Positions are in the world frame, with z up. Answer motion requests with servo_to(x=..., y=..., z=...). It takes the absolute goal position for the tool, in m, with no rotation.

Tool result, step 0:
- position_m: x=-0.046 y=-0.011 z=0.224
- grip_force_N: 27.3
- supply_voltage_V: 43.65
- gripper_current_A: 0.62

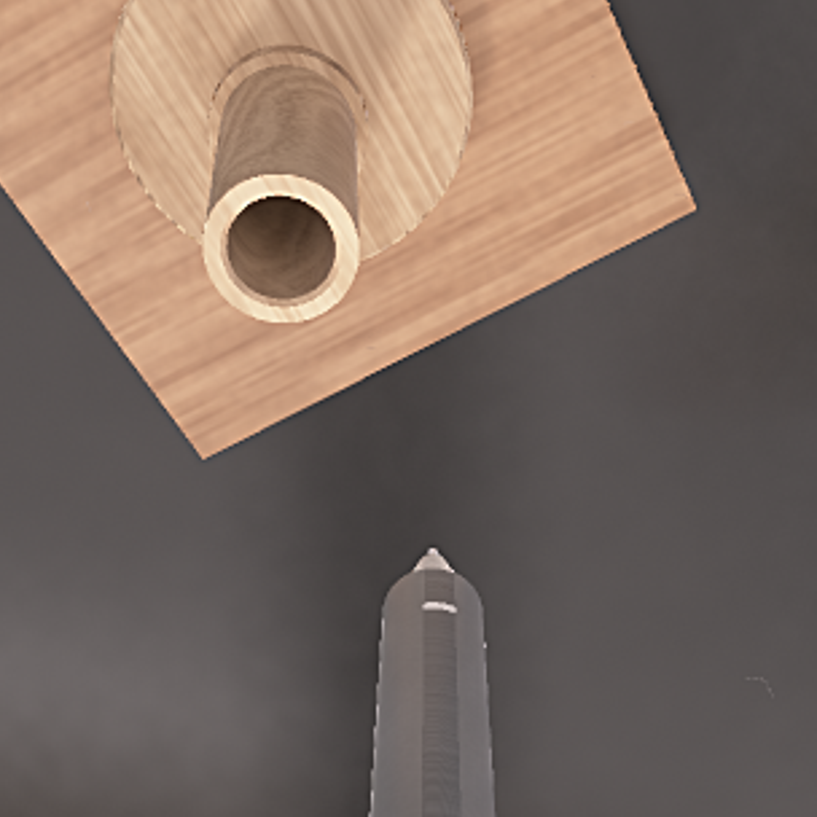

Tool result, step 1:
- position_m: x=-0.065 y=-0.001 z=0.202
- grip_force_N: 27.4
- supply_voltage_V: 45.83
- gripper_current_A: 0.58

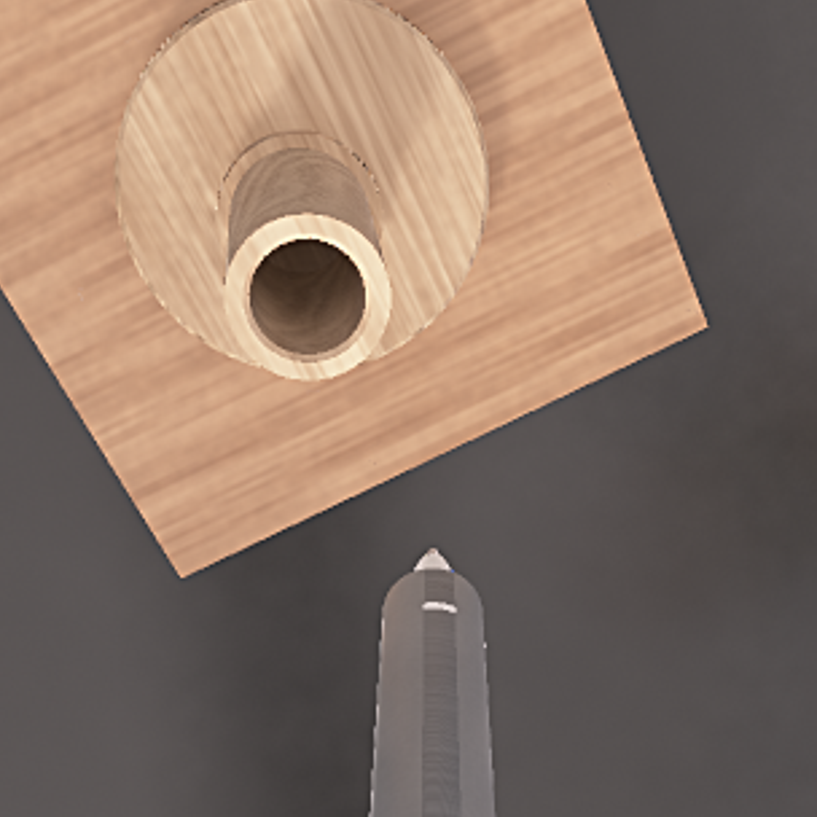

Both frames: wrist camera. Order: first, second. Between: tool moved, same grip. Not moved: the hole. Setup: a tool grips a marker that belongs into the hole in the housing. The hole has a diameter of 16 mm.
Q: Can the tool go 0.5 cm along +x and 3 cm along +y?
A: servo_to(x=-0.060, y=0.029, z=0.202)
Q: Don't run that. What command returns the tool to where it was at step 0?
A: servo_to(x=-0.046, y=-0.011, z=0.224)
